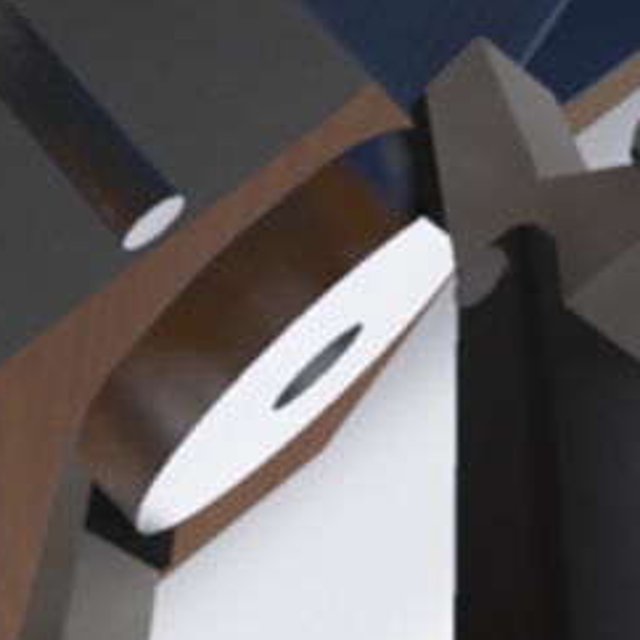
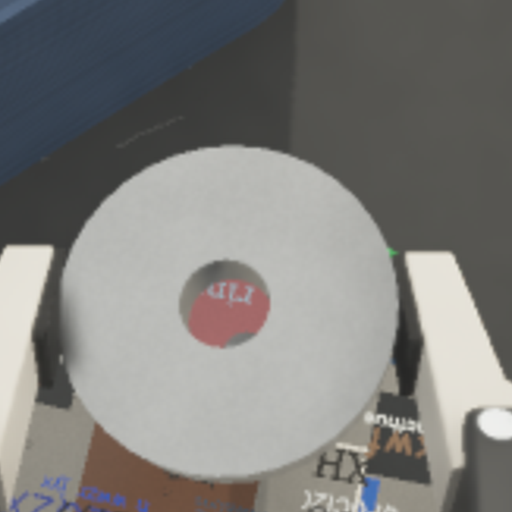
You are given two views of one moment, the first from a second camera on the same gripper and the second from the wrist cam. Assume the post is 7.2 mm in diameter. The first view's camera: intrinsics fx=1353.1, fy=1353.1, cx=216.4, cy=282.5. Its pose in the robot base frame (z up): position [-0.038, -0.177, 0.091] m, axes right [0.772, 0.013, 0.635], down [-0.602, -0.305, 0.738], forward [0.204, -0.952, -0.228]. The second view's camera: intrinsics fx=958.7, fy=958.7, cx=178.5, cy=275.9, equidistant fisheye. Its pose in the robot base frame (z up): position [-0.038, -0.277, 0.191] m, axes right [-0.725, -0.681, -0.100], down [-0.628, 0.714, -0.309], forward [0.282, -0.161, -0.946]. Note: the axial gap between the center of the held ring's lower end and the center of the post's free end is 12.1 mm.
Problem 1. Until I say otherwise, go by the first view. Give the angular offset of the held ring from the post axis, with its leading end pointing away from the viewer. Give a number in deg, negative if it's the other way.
+1.8
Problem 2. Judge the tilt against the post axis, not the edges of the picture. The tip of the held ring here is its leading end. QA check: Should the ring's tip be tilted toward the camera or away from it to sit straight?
The tip should be tilted 1.8° toward the camera.
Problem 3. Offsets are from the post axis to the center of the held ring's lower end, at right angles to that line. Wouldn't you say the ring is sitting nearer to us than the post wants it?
No
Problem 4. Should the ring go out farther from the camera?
No
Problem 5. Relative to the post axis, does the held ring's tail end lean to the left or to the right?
right
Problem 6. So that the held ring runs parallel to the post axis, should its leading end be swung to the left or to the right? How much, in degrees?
right, 3.1°
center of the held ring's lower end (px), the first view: (255, 302)
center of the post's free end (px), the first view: (154, 223)
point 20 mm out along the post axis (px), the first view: (289, 381)
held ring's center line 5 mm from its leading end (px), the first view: (291, 339)
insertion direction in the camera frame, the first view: [-0.64, -0.74, 0.23]
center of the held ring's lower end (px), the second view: (231, 320)
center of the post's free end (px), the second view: (246, 355)
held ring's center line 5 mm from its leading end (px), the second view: (227, 310)
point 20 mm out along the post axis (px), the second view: (241, 319)
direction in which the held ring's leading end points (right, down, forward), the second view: [0.16, 0.31, 0.94]
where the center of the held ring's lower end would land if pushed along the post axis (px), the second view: (235, 342)
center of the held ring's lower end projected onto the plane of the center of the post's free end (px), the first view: (174, 209)
